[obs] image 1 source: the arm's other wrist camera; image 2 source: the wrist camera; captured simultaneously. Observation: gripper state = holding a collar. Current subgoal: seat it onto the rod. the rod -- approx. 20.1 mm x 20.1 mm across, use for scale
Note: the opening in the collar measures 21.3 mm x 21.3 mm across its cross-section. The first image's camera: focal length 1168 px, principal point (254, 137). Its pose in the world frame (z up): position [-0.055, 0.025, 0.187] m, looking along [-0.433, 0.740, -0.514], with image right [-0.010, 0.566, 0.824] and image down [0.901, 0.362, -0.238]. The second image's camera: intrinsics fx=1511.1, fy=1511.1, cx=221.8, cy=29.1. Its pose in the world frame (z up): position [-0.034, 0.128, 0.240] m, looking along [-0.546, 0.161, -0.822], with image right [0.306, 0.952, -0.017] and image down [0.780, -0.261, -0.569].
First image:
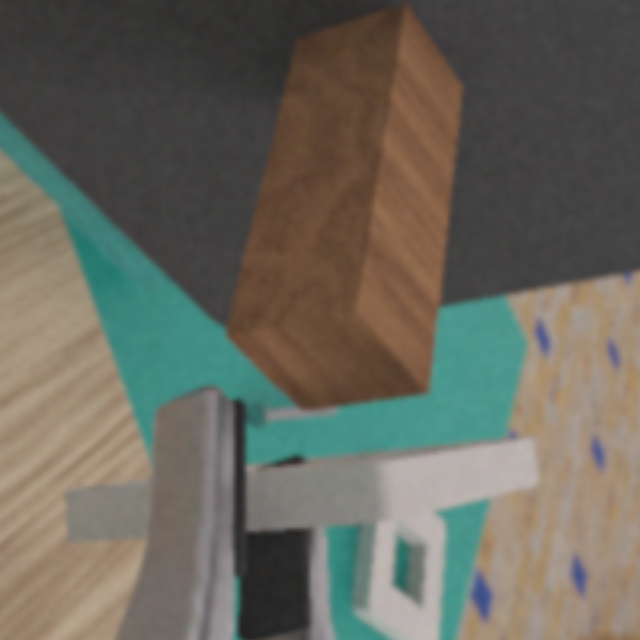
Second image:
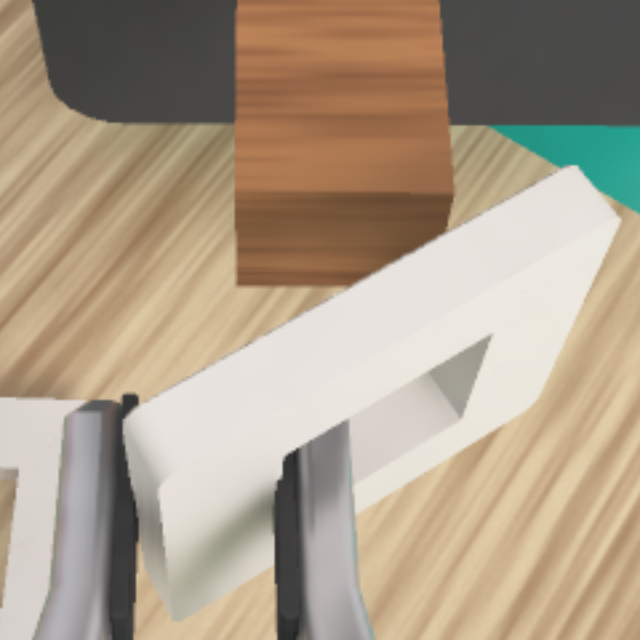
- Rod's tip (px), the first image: (327, 365)
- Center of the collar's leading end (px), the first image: (307, 461)
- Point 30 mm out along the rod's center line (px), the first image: (288, 587)
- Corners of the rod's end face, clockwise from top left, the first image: (224, 336), (356, 311), (429, 394), (302, 412)
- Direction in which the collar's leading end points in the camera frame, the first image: [-0.11, -0.96, 0.25]
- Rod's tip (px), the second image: (339, 242)
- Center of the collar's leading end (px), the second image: (343, 381)
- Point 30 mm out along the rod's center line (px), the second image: (349, 558)
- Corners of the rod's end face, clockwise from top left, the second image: (234, 191), (454, 192), (433, 287), (236, 286)
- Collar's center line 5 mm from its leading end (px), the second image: (374, 427)
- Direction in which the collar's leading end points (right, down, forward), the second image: [-0.51, -0.71, 0.49]
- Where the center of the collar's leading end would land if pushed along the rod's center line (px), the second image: (339, 244)
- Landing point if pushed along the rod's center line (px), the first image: (324, 365)
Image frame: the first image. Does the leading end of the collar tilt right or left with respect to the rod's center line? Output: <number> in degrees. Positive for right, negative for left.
-17.1
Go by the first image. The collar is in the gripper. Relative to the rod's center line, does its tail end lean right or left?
Right
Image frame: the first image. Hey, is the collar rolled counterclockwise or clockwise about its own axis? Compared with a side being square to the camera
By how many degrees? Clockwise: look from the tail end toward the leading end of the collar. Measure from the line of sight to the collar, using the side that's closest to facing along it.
Counterclockwise, 30.8 deg
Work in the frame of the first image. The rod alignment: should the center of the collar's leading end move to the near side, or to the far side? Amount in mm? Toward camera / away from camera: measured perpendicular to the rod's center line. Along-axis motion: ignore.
Near side, 0.3 mm
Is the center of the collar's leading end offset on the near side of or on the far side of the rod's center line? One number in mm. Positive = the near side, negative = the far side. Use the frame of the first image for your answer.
-0.3
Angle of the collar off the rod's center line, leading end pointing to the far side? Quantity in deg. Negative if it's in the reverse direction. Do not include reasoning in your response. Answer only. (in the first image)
-26.8
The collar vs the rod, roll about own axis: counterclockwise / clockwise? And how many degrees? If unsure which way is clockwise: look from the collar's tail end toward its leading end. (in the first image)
Clockwise, 0.9 deg
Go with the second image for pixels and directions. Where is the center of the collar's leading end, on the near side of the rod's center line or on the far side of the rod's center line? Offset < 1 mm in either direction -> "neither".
neither
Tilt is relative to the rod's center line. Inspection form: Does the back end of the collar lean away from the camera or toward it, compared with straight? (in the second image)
The back end leans 2.8° away from the camera.
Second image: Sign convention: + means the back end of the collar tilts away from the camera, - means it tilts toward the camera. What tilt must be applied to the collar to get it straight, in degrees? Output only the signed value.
-2.8
